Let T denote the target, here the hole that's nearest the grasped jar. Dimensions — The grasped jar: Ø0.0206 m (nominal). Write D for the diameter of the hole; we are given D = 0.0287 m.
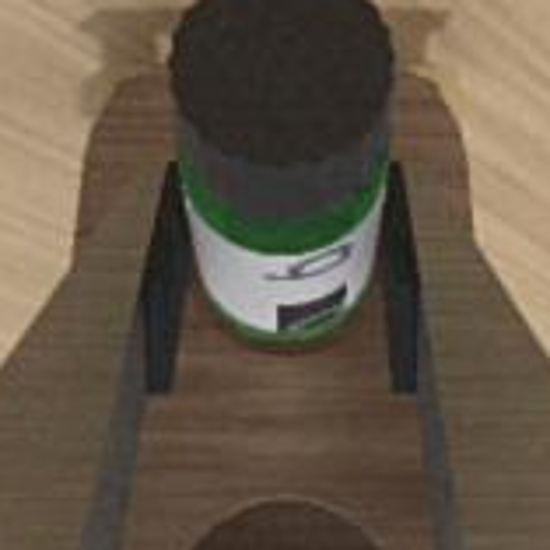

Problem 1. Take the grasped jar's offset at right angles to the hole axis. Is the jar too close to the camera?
Yes.
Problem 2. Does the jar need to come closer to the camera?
No.
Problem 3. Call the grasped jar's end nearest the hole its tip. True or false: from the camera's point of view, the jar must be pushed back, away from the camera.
True
